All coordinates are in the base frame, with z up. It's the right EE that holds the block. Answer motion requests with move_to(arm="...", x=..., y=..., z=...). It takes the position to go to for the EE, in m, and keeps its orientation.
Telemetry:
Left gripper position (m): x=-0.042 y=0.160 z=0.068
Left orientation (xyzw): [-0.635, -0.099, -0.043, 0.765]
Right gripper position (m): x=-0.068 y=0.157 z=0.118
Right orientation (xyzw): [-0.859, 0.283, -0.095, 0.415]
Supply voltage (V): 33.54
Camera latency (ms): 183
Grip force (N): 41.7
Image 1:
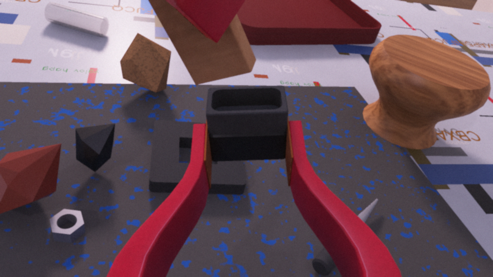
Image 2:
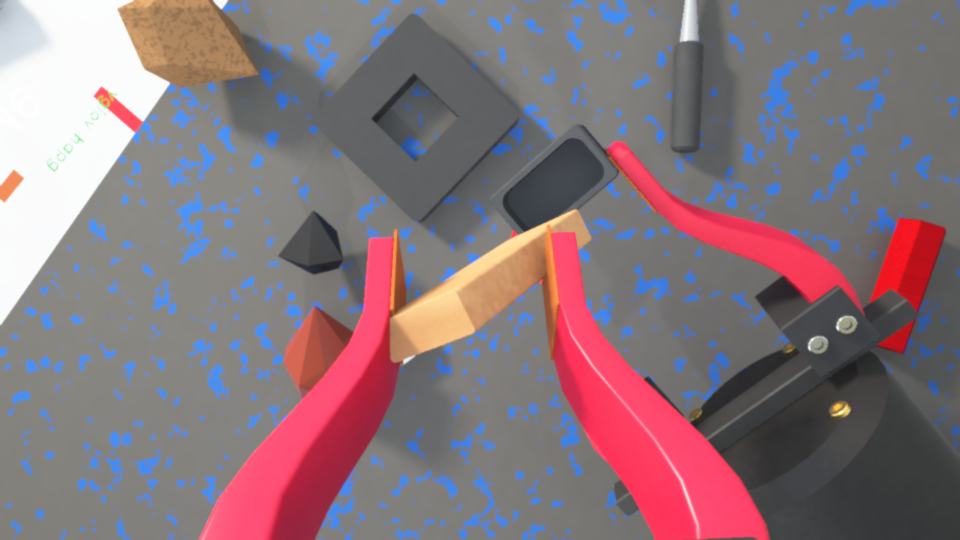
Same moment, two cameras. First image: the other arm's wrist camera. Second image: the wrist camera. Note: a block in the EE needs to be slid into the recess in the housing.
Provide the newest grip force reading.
41.7 N
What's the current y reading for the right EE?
0.157
